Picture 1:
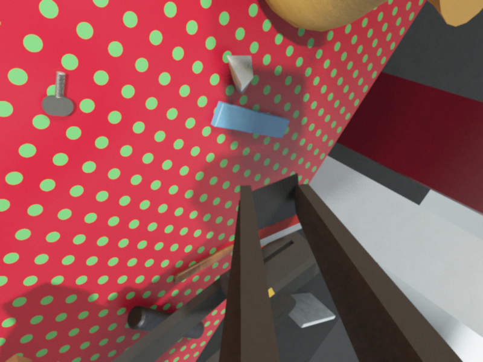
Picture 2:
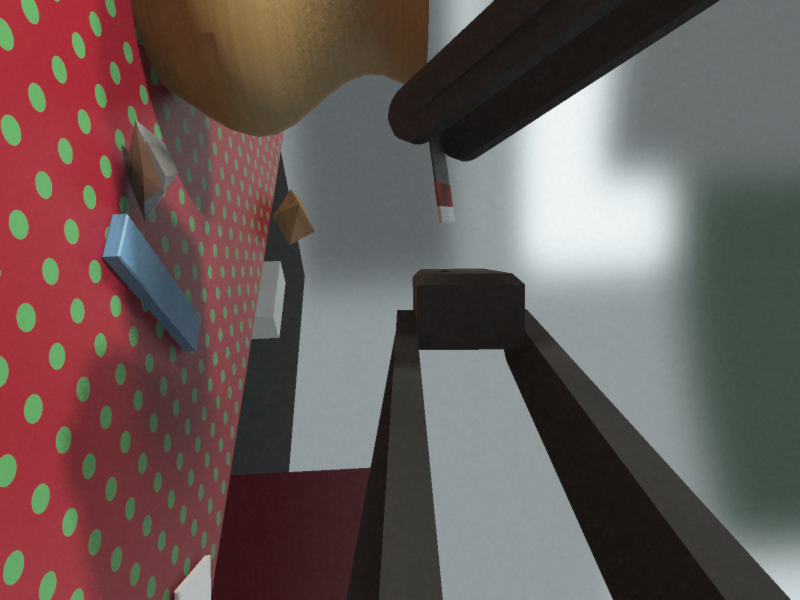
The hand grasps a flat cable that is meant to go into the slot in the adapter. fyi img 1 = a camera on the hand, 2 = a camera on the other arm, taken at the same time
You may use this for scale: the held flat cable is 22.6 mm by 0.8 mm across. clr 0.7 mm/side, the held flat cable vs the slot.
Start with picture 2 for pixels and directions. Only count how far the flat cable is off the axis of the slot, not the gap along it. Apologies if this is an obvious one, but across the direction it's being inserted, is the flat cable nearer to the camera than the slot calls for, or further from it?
further
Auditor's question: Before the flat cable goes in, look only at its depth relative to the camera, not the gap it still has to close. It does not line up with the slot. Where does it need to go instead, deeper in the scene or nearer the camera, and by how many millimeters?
Nearer the camera, 2 mm
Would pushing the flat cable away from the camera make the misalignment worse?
Yes
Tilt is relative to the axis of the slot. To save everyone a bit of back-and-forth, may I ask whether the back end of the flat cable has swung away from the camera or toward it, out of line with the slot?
Toward
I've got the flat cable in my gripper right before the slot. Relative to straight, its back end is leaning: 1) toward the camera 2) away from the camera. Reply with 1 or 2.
1
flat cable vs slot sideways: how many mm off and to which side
1 mm, right
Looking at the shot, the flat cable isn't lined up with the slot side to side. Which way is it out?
Right
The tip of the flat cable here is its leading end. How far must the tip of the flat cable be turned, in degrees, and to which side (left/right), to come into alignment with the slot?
8 degrees, left
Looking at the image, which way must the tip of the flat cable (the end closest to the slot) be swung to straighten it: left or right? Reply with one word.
left
